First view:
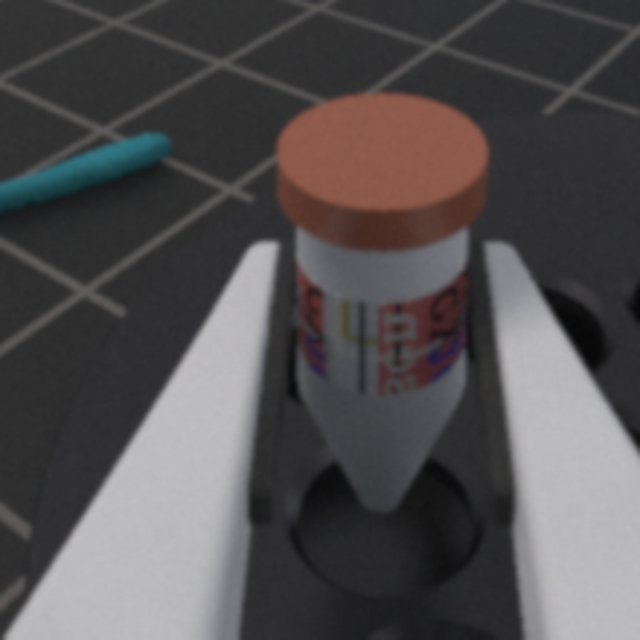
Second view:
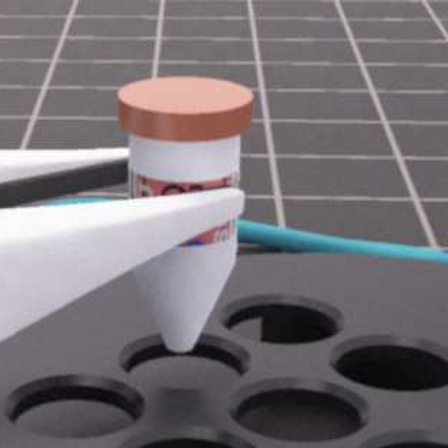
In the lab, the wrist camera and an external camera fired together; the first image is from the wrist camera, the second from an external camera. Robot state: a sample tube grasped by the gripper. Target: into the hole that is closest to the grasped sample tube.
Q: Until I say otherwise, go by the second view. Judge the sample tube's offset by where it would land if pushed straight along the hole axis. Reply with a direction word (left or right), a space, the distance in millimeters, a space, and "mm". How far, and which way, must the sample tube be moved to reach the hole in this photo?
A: right 1 mm

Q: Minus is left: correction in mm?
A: 1 mm
